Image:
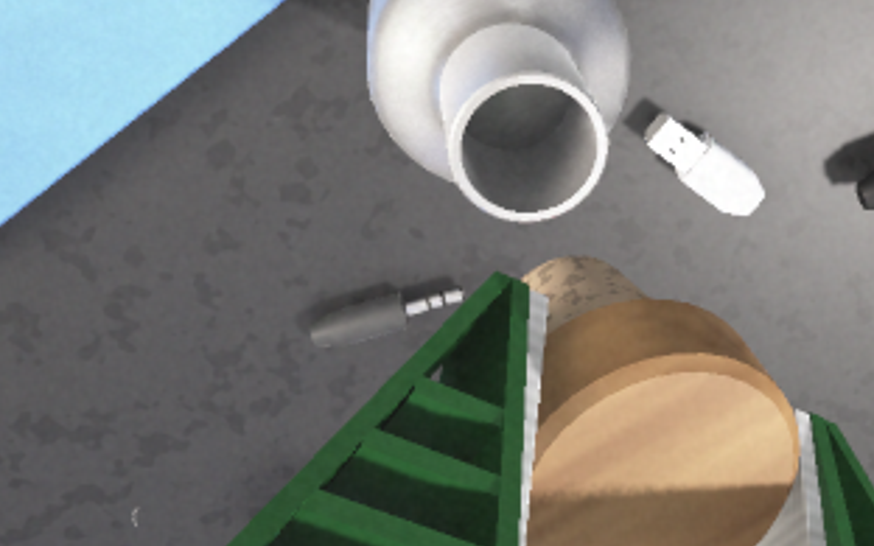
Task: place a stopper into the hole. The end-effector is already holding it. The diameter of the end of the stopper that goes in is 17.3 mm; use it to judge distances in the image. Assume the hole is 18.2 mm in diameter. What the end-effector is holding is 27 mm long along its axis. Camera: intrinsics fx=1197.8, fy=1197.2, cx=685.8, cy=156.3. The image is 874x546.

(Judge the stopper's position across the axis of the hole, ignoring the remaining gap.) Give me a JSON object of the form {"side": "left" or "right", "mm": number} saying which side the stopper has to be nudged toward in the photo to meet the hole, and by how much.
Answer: {"side": "right", "mm": 1.7}
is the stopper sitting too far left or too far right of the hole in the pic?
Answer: too far left
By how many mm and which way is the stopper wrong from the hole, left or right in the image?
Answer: 1.7 mm left
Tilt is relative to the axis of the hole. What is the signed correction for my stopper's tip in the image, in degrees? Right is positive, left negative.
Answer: 6°
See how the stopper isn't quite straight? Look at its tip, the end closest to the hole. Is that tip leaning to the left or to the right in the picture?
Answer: Left
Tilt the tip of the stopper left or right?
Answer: Right
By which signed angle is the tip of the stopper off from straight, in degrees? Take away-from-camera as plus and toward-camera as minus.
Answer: -6°
